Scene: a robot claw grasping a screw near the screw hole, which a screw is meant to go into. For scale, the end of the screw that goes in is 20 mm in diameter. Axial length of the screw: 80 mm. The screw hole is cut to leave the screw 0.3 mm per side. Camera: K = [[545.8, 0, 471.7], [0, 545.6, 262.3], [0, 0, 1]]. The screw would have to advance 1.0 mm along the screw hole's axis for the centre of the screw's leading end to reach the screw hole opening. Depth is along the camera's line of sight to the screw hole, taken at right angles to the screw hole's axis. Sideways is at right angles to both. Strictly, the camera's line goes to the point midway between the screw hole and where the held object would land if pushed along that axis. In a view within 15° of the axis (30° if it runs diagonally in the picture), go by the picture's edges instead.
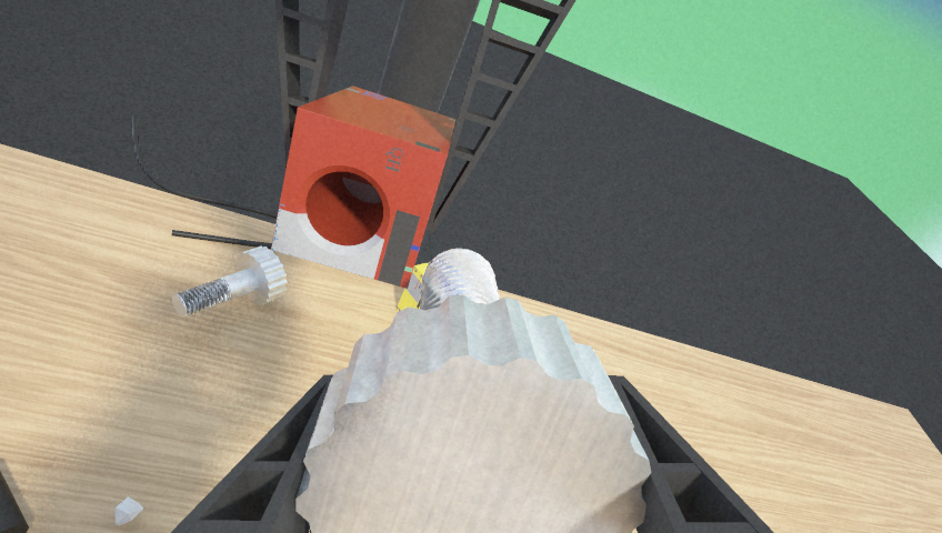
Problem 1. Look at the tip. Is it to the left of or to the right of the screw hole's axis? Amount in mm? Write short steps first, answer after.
Tip at [458, 280], screw hole at [343, 211]
Gap along the axis ≈ 1.0 mm
Pushed straight in, it lands at [458, 279]
Its miss has a component of 131.2 px to the right
Scale that way ≈ 3.77 px/mm
Offset = 131.2 / 3.77 = 34.8 mm
=> 34.8 mm right

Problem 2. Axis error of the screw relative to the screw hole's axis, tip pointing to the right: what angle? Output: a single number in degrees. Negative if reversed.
-3

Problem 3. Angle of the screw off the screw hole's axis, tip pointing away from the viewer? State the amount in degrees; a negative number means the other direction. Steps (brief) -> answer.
Tip at [458, 280]
50 mm back along its center line: [466, 384]
If it were straight, that would be at [451, 390]
The difference has a component of 10.2 px toward the viewer
At about 4.57 px/mm, that's 10.2 / 4.57 = 2.2 mm
Its tail end leans asin(2.2 / 50) = 3° that way, so its tip points away from the viewer
=> +3

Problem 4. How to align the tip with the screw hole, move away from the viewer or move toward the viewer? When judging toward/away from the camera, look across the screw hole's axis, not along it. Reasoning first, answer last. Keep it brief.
Tip at [458, 280], screw hole at [343, 211]
Gap along the axis ≈ 1.0 mm
Pushed straight in, it lands at [458, 279]
Its miss has a component of 26.0 px away from the viewer
Scale that way ≈ 3.47 px/mm
Offset = 26.0 / 3.47 = 7.5 mm
=> Toward

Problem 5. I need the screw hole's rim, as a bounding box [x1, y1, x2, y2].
[303, 173, 382, 248]

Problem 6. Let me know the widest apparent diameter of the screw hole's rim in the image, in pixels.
81

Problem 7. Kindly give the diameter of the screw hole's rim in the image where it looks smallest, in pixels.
73

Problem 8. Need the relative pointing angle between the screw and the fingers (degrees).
4

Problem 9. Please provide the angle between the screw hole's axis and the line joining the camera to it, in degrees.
22

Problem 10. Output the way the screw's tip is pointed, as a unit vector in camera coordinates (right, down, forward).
[-0.05, -0.36, 0.93]
